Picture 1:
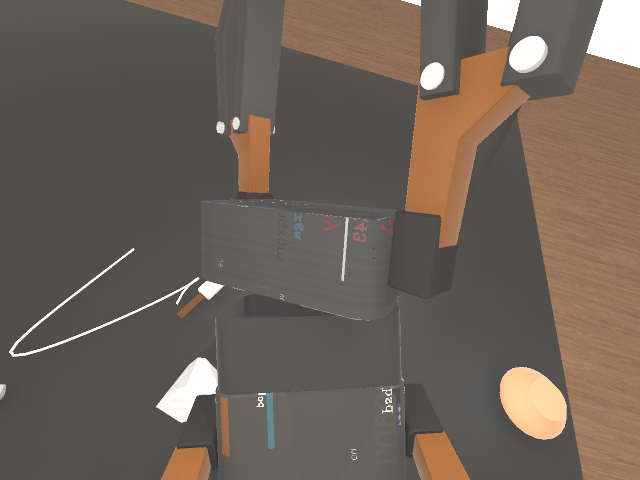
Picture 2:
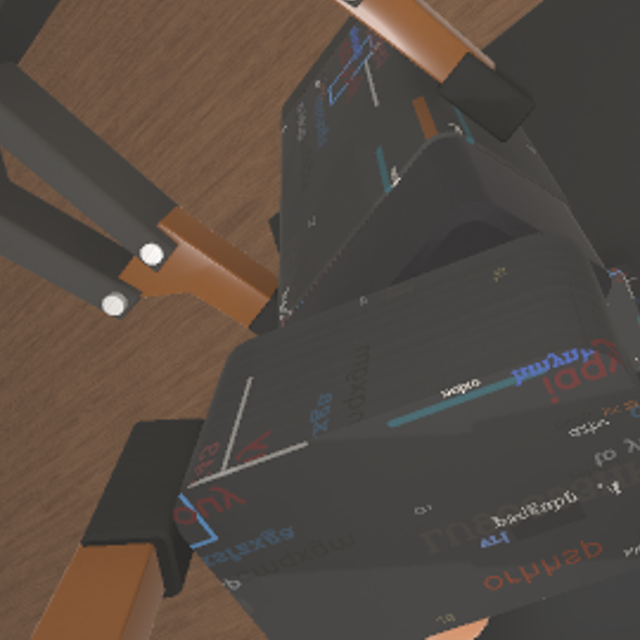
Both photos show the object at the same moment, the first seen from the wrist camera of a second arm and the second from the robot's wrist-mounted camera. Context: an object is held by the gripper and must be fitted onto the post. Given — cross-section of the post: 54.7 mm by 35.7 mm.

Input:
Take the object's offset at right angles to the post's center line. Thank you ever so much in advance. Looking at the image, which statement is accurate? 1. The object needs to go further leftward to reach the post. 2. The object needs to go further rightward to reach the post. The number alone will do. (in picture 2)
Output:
2
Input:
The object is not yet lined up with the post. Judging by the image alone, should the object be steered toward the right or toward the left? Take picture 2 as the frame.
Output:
Toward the right
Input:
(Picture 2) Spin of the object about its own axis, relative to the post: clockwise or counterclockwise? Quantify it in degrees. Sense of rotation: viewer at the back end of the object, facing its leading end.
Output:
Clockwise, 29 deg
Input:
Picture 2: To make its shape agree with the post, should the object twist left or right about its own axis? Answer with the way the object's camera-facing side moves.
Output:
Left
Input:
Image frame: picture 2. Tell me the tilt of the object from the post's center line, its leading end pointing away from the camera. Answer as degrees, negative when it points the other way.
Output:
4
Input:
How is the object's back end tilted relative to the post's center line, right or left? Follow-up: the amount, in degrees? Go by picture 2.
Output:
Left, 9 deg
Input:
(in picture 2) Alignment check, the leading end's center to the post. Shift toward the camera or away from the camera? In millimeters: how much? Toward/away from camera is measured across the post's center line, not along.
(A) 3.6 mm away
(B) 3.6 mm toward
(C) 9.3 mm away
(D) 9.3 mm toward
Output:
A
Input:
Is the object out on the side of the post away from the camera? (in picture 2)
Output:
No
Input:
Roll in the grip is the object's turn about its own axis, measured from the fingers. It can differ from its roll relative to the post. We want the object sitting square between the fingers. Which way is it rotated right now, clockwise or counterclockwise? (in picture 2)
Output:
Right now it's rotated counterclockwise, by 22°.
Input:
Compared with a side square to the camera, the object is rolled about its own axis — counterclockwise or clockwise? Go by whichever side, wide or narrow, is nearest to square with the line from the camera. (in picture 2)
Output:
Counterclockwise
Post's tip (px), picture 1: (308, 301)
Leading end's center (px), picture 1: (307, 279)
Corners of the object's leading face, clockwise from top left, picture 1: (191, 277), (269, 254), (412, 280), (380, 327)
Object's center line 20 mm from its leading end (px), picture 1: (311, 217)
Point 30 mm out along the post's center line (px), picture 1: (305, 212)
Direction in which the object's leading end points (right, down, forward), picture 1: [-0.06, 0.98, 0.18]
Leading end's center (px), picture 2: (437, 382)
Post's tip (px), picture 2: (449, 353)
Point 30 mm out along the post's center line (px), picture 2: (495, 519)
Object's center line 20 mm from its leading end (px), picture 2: (439, 498)
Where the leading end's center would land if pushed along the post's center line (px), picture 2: (428, 343)
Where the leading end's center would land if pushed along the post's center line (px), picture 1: (308, 304)
